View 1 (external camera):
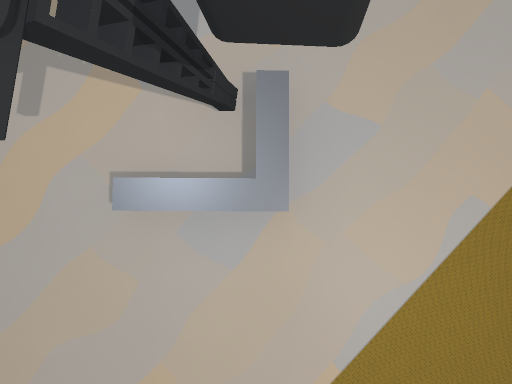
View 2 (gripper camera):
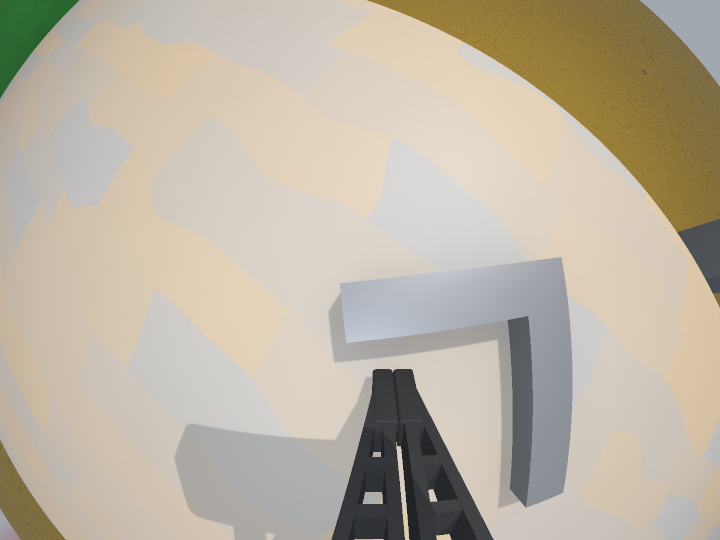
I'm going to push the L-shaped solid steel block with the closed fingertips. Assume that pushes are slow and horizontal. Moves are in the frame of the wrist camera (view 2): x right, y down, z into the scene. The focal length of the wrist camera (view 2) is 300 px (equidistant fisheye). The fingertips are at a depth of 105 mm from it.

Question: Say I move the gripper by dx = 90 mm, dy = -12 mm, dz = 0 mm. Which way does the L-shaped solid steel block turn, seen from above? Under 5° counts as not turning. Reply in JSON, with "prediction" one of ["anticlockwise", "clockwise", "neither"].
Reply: {"prediction": "neither"}
